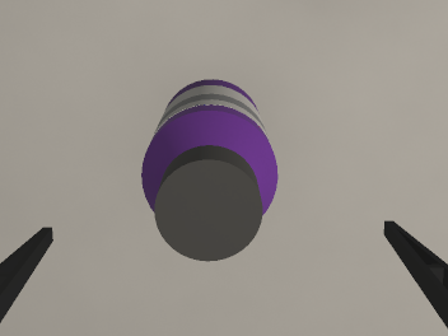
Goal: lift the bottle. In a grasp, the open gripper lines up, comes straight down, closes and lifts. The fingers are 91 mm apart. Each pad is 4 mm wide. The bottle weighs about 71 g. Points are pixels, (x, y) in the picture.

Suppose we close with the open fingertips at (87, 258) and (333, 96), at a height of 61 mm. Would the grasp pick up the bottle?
Yes.
